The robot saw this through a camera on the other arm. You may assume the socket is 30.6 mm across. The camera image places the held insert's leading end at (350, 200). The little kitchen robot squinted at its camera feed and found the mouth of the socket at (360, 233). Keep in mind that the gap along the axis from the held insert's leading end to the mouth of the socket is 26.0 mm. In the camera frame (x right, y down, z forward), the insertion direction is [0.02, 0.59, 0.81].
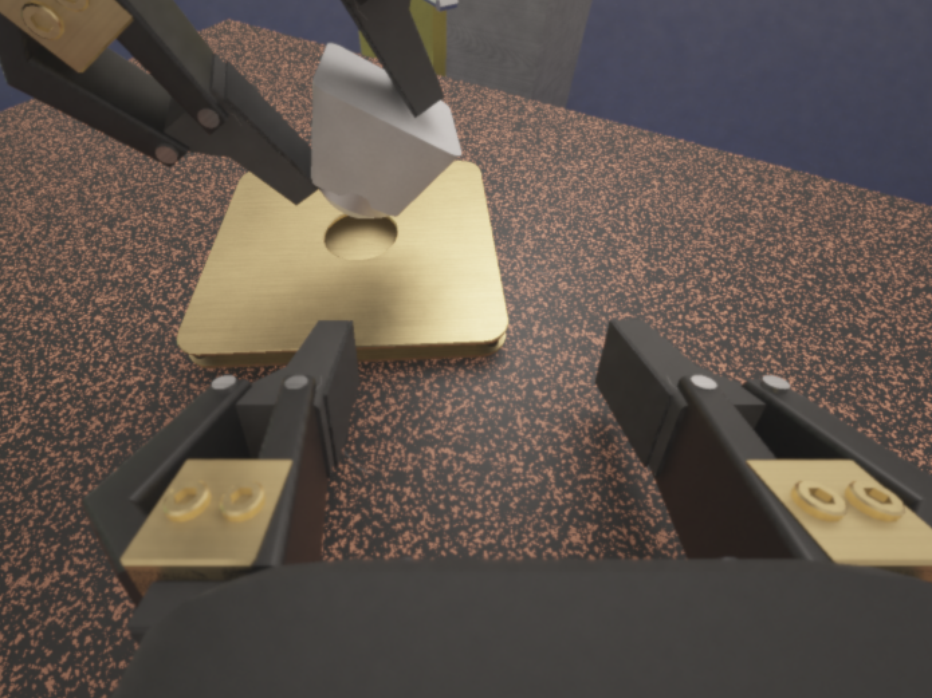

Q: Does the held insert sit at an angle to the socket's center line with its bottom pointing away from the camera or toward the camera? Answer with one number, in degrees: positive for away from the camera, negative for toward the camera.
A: -1
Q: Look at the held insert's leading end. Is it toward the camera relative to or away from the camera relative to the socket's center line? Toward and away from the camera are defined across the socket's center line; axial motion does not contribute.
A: toward
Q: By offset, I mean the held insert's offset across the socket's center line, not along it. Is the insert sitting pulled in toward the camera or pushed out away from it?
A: Pulled in toward the camera, 12.7 mm.
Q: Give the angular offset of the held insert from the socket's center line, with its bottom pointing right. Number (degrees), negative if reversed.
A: -29
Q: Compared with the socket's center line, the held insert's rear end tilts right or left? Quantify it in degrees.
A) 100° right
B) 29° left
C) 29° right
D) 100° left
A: C
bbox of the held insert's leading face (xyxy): [323, 182, 376, 218]
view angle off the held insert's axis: 60°
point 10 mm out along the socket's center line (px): (356, 213)
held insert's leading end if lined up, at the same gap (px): (349, 178)
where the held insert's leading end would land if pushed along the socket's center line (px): (362, 254)
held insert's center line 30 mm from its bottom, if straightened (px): (332, 113)
